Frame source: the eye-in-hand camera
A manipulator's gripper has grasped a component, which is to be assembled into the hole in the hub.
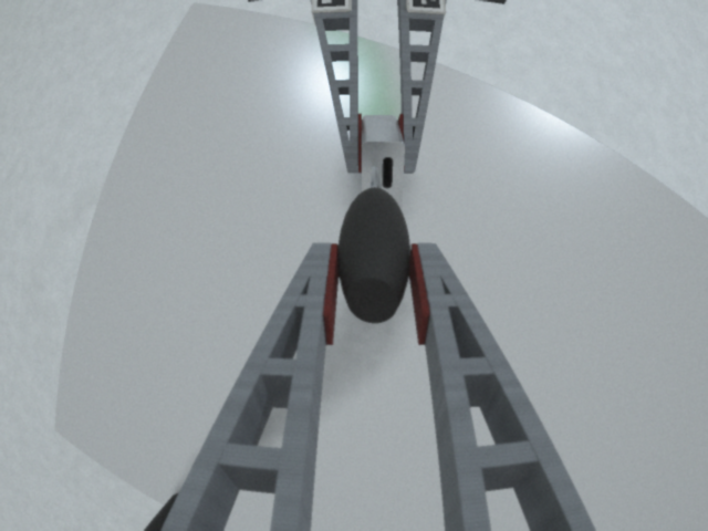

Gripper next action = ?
Tilt the component's rear end 3° right, pivoting on its tip. Roll it 13° clockwise, as seen from its rear end. Move the component 3.9 mm right. Then slide it straight in.

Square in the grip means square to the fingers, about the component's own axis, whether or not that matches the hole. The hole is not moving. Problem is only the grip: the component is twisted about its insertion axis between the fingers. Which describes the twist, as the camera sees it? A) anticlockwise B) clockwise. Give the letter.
A

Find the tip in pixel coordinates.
(377, 179)

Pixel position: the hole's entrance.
(387, 173)

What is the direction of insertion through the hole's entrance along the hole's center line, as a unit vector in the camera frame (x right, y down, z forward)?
[0.02, -0.62, 0.78]

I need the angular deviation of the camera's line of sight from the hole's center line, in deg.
24

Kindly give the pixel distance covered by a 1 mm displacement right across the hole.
2.7

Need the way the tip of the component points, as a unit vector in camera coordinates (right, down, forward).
[0.06, -0.62, 0.78]

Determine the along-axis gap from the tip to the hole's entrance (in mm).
6.0

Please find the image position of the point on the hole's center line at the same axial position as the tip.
(388, 179)

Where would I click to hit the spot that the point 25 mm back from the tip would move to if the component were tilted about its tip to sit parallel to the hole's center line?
(379, 215)

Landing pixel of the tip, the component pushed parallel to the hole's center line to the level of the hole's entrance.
(376, 173)

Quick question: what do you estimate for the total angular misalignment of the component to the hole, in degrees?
3
